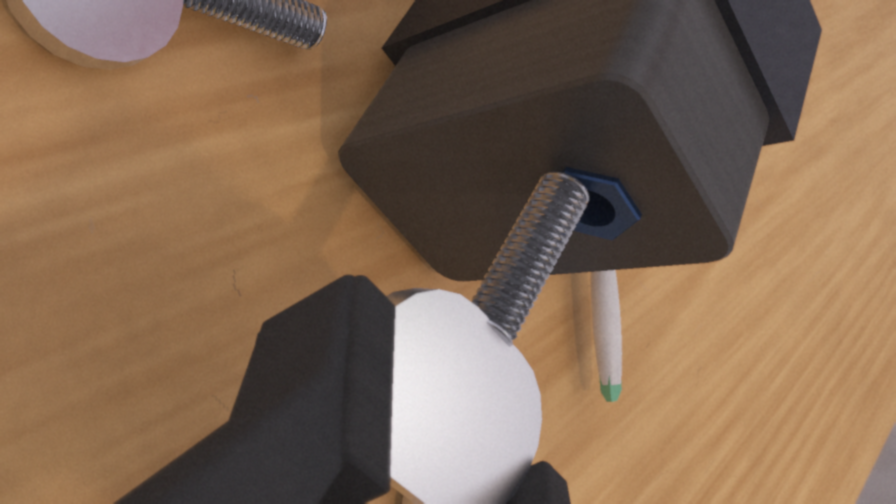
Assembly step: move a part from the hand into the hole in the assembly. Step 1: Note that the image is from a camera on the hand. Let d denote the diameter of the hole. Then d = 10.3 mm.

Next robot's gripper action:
Tilt the part's rear end 4° right and 6° to the near side, pivoting on its tip. Shift the part 5.5 mm right and 4.3 mm to the far side. Then slide it straight in.
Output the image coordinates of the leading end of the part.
(565, 188)
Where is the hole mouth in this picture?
(589, 208)
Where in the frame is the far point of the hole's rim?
(582, 223)
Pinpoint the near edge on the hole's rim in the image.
(596, 192)
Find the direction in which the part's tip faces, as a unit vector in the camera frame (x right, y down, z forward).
[0.48, -0.78, 0.41]
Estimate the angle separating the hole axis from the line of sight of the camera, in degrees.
52°
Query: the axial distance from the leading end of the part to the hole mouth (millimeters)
1.2 mm
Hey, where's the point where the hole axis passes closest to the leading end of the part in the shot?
(587, 212)
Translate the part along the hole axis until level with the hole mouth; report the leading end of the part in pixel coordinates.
(567, 183)
